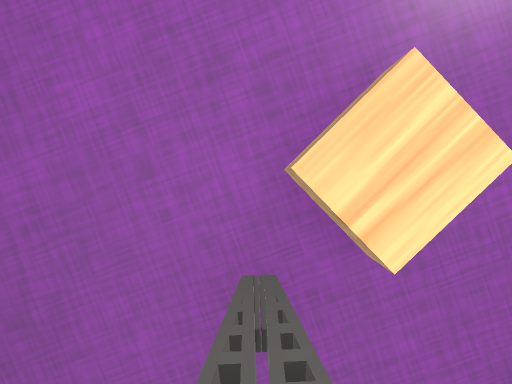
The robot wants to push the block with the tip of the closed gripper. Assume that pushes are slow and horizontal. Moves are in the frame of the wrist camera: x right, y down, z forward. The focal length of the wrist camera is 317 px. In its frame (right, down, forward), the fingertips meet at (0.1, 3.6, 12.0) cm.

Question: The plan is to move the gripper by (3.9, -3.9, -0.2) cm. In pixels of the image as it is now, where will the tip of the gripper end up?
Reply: (363, 183)

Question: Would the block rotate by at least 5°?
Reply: No
